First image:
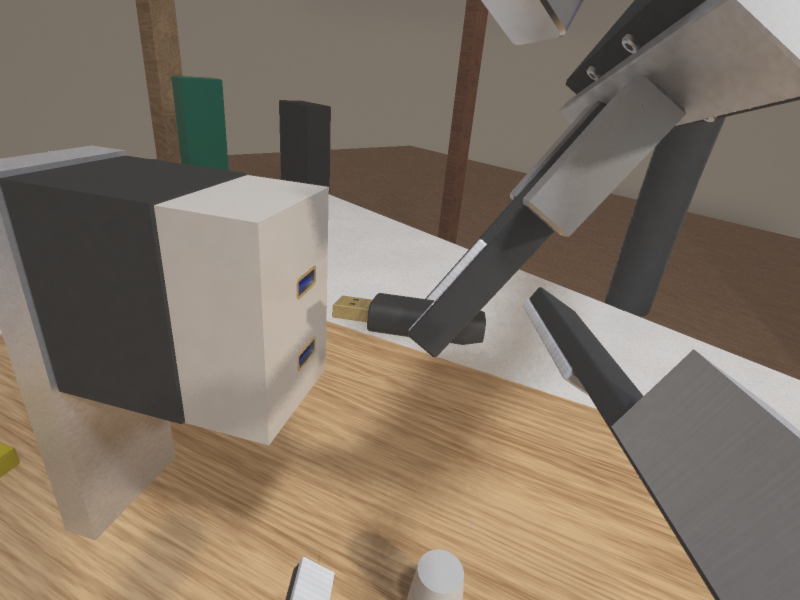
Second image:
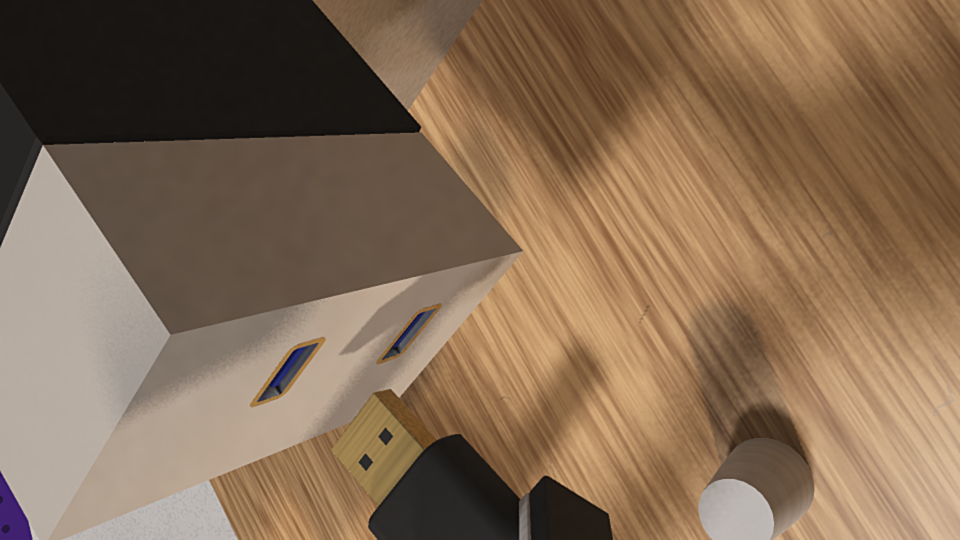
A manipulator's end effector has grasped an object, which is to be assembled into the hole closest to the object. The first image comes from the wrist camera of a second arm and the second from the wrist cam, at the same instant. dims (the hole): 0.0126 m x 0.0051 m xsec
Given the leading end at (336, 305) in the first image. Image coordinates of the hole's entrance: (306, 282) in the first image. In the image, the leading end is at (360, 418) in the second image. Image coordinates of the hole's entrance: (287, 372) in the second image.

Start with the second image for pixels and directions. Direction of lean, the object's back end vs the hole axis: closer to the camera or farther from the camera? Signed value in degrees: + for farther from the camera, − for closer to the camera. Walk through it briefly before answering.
If it were straight, the object would be seen about 75° from end-on
It's seen about 71° from end-on
Its back end leans 75 - 71 = 4° closer to the camera, so its leading end points farther from the camera
Answer: -4
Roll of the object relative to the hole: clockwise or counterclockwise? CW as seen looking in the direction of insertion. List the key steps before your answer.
Across its leading end, its midline runs from (338, 446) to (382, 389)
Matched to the hole, that would run from (343, 445) to (377, 390)
So it's rolled about 11° clockwise
Answer: clockwise
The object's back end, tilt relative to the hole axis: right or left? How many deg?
right, 5°
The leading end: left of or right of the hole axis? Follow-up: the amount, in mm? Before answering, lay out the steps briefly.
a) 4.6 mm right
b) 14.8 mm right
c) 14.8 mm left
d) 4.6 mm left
Leading end at (360, 418), hole at (287, 372)
Gap along the axis ≈ 10.8 mm
Pushed straight in, it lands at (319, 362)
Its miss has a component of 31.8 px right
Scale that way ≈ 6.92 px/mm
Offset = 31.8 / 6.92 = 4.6 mm
Answer: a
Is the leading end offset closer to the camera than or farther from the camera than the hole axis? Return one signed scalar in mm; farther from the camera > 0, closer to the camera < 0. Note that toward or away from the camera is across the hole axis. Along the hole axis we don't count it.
4.7
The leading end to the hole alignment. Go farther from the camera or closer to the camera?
closer
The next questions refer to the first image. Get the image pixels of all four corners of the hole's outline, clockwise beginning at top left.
(298, 282), (314, 268), (314, 282), (298, 296)
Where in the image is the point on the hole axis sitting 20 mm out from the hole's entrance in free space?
(364, 293)
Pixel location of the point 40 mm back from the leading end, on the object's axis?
(457, 323)
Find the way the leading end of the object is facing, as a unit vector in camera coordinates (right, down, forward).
[-0.99, -0.14, 0.10]
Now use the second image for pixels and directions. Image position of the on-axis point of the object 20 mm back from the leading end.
(449, 520)
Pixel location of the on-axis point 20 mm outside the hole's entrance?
(366, 483)
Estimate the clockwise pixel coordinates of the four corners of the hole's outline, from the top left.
(293, 349), (319, 341), (281, 393), (255, 402)
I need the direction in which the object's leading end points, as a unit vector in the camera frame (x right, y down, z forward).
[-0.67, -0.65, 0.36]
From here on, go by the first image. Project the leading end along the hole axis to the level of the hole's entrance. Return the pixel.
(306, 299)
